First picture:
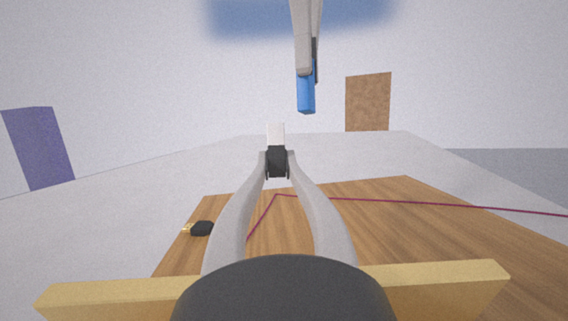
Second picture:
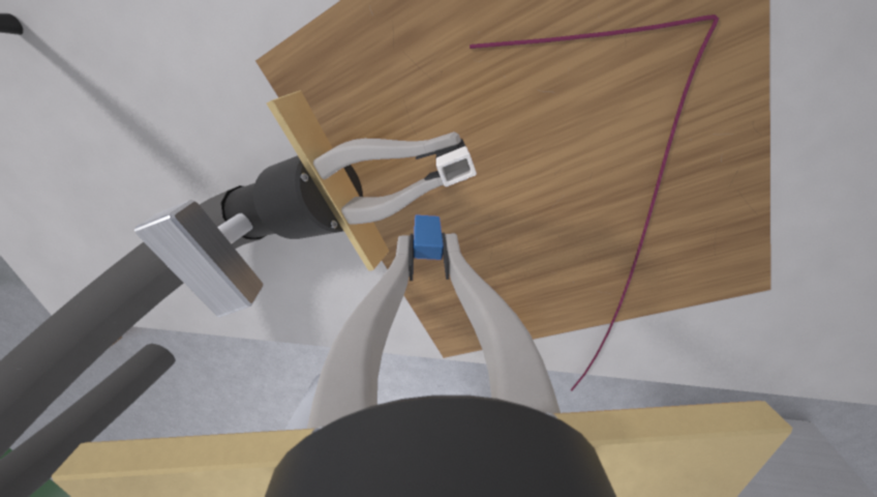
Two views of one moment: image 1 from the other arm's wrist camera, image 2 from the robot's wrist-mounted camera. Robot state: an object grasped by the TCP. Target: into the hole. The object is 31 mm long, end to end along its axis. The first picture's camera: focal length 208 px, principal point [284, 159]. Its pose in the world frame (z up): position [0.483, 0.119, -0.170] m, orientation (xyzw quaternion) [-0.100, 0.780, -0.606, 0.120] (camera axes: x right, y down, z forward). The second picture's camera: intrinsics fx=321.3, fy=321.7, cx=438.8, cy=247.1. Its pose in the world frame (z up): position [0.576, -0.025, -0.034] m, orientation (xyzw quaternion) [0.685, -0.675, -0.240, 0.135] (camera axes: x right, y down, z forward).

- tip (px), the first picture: [306, 113]
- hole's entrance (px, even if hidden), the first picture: [275, 123]
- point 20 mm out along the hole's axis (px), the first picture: [274, 92]
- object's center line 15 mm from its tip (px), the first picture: [305, 85]
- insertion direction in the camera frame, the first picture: [0.03, 1.00, 0.06]
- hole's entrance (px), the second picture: [456, 170]
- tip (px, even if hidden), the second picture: [427, 221]
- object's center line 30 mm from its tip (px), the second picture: [428, 251]
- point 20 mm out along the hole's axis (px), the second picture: [460, 184]
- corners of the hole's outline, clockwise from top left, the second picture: [441, 168], [466, 158], [471, 172], [447, 182]
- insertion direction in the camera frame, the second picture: [-0.03, -0.49, 0.87]
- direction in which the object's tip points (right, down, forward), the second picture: [-0.05, -0.48, 0.88]
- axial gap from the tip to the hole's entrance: 2.9 mm
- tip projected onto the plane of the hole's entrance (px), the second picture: [427, 219]
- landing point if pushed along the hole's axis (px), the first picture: [306, 118]

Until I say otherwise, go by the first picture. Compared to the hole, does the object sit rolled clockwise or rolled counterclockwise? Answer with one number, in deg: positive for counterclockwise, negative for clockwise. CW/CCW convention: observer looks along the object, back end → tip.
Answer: -27

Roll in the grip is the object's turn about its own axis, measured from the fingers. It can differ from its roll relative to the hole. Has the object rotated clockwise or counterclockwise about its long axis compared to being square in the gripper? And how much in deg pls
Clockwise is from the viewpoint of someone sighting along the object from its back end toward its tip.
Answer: clockwise, 7 degrees

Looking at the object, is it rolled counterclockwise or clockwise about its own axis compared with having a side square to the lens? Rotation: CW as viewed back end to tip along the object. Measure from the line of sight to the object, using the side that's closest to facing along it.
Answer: clockwise

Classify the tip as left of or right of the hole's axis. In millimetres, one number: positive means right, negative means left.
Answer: +18.9

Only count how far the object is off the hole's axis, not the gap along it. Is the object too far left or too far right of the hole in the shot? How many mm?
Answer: Right, 18.9 mm

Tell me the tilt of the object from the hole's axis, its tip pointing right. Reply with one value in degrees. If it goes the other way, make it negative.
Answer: 0

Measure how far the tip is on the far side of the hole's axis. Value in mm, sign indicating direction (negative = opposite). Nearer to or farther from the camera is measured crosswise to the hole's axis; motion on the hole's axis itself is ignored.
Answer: -20.9
